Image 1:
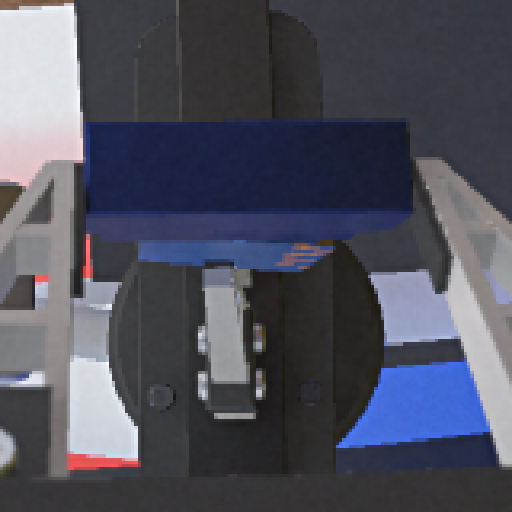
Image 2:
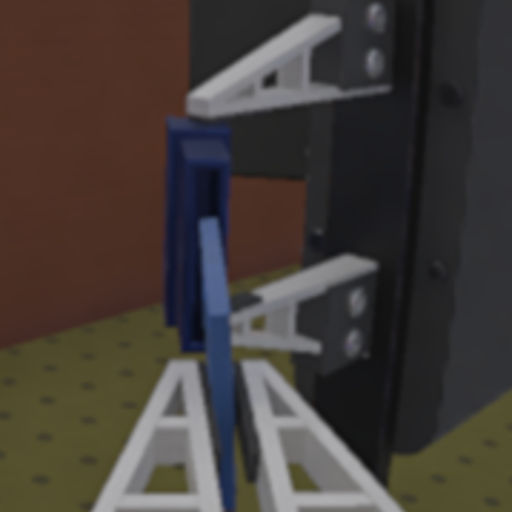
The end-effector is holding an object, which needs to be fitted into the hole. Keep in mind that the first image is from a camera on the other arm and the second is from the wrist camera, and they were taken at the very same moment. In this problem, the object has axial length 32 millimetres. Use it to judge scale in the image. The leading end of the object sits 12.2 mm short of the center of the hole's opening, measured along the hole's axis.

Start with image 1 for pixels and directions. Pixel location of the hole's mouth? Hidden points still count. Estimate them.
(225, 215)
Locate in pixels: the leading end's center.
(238, 233)
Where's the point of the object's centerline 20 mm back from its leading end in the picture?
(225, 251)
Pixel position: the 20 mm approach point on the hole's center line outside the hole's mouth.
(209, 244)
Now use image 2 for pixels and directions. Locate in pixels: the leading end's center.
(212, 309)
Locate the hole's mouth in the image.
(205, 259)
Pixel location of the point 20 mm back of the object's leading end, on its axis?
(219, 375)
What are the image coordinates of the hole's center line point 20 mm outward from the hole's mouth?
(219, 309)
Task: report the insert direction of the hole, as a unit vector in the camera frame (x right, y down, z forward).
[0.04, -0.42, 0.91]
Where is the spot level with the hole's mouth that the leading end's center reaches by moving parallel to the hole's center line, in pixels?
(204, 279)
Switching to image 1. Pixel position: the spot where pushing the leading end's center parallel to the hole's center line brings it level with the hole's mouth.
(250, 214)
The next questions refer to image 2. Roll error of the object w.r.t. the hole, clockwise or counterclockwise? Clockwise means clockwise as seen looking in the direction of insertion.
counterclockwise
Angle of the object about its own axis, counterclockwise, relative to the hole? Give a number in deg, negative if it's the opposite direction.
5
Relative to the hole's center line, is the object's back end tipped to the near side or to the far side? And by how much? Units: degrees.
0°
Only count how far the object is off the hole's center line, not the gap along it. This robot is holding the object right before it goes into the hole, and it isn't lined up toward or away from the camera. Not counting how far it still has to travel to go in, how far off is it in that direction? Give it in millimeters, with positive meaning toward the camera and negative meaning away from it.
-2.7 mm
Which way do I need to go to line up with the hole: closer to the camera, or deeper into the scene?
Closer to the camera.
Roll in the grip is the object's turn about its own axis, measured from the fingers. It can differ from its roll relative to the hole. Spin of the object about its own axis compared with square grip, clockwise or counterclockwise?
counterclockwise
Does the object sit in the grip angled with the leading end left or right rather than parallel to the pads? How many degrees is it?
4° right
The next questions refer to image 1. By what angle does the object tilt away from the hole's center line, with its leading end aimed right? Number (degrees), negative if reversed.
-1
